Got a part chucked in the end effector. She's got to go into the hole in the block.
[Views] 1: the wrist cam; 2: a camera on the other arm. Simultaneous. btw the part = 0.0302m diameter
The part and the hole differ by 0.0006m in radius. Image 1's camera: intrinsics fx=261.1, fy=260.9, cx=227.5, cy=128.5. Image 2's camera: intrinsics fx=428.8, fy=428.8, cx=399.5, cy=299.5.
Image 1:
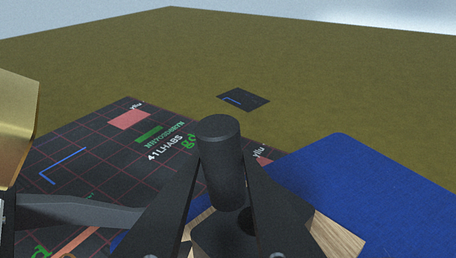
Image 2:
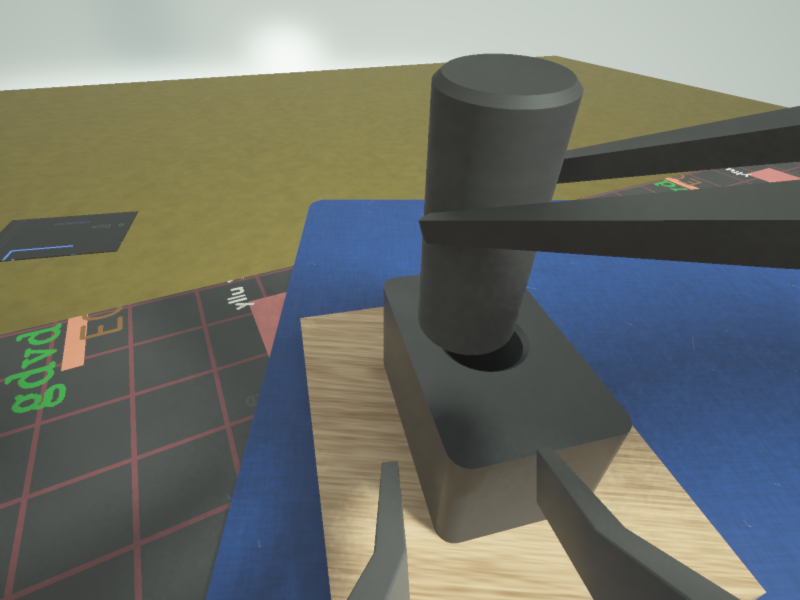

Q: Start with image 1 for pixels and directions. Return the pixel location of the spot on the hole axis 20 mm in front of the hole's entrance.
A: (256, 202)
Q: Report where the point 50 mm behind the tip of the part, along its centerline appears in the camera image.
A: (220, 151)
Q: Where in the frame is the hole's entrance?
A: (255, 218)
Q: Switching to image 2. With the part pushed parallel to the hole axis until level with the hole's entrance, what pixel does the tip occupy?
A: (456, 375)
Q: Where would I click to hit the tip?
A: (465, 321)
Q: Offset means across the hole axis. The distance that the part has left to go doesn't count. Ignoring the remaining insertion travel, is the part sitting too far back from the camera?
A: No.
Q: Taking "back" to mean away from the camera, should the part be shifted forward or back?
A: back
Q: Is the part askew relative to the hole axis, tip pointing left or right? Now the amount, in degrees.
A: left, 1 degree
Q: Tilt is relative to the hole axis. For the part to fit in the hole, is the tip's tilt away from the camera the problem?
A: Yes
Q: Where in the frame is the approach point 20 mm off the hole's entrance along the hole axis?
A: (491, 297)
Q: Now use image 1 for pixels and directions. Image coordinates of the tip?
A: (228, 197)
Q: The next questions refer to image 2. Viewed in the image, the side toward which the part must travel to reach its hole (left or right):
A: Right
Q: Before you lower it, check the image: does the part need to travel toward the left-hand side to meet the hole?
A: No
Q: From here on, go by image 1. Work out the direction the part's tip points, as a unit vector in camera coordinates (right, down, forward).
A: [0.11, 0.81, 0.58]
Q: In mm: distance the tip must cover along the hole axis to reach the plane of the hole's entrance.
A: 25 mm
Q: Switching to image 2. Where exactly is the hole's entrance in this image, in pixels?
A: (483, 338)
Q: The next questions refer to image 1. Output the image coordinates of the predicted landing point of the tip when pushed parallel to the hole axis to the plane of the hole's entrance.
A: (228, 217)
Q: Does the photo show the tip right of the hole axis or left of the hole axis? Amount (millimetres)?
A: left, 23 mm
